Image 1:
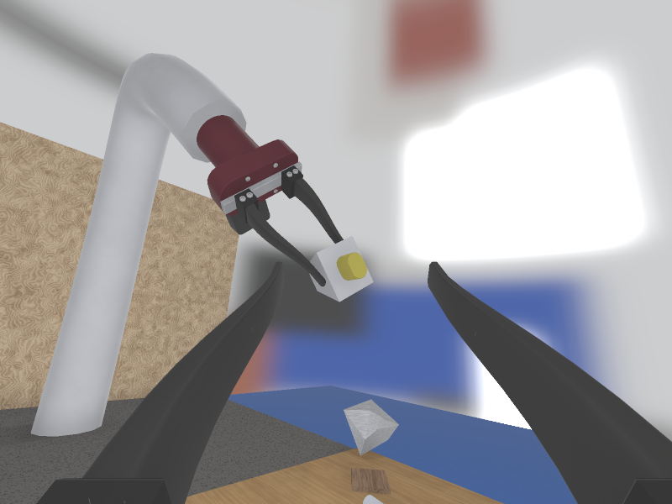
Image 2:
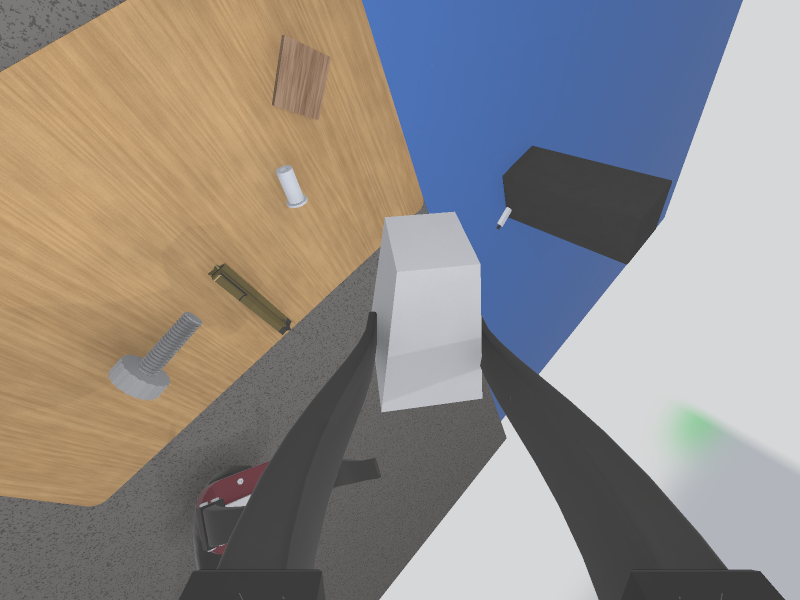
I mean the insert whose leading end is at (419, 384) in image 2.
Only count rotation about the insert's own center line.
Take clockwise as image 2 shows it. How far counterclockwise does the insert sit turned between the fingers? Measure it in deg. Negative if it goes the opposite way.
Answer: 8
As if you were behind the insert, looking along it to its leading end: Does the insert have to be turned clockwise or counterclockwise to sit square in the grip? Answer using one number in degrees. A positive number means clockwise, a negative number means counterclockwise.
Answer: 8
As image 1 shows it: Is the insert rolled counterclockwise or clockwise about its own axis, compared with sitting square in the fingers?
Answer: Clockwise
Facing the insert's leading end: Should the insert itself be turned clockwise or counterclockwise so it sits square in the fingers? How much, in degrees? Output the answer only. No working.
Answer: Counterclockwise, 8 degrees
